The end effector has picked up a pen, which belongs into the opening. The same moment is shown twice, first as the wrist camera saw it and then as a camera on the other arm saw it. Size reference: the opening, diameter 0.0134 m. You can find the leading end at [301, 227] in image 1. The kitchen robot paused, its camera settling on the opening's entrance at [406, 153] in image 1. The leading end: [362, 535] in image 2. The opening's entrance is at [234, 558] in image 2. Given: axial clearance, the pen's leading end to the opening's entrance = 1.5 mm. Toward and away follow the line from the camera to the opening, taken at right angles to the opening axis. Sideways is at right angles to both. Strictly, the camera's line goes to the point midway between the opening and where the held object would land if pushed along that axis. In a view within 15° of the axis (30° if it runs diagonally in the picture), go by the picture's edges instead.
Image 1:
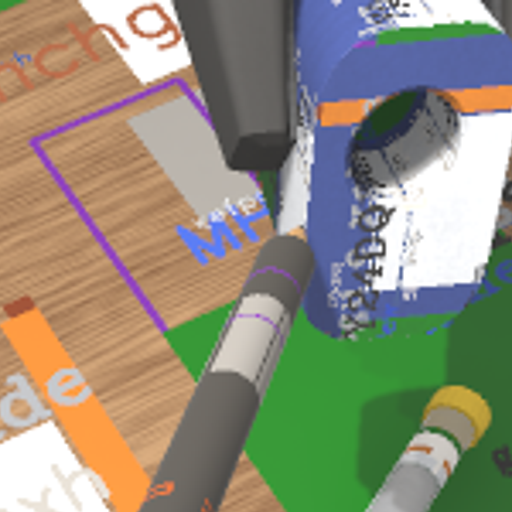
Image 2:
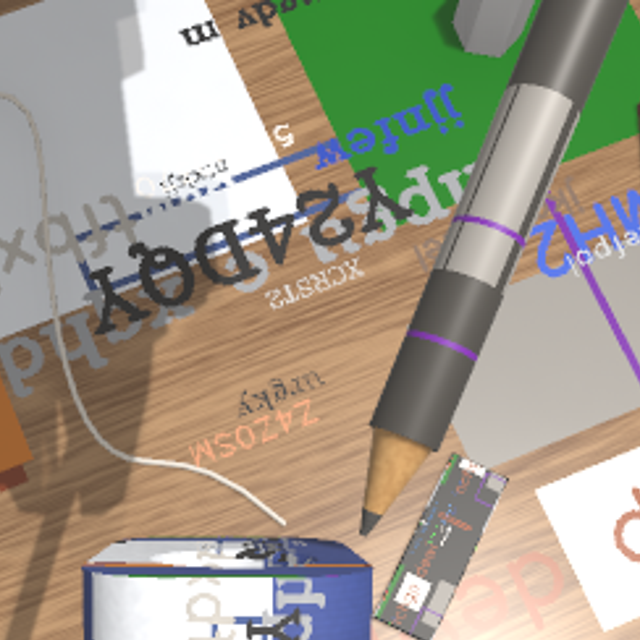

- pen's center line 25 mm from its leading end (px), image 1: [259, 325]
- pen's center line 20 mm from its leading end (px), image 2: [445, 335]
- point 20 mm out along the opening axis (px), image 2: [235, 326]
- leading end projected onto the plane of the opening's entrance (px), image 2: [362, 551]
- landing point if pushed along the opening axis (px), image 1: [299, 221]
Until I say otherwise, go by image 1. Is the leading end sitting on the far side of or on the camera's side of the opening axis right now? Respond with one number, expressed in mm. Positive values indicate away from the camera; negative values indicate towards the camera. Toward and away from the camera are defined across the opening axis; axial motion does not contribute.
0.1
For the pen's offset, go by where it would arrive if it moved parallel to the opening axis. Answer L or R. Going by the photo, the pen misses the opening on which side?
L
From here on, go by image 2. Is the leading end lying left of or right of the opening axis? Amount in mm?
11.8 mm right
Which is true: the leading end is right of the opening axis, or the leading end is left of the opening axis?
right
